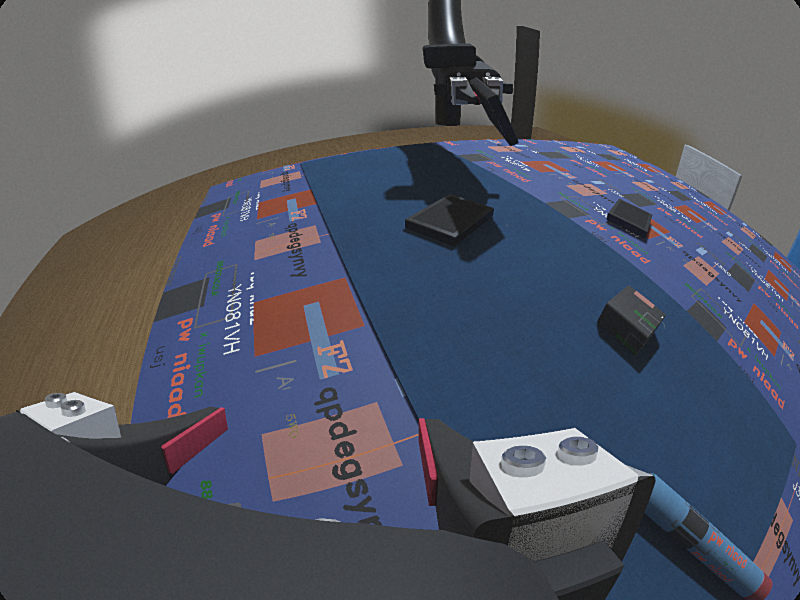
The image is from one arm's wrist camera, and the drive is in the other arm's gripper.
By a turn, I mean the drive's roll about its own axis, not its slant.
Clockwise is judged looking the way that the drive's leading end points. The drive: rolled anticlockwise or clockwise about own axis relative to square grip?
clockwise
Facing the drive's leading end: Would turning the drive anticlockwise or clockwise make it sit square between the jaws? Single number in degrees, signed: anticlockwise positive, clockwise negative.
-26
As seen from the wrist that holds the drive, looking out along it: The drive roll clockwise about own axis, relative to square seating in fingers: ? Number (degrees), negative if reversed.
26
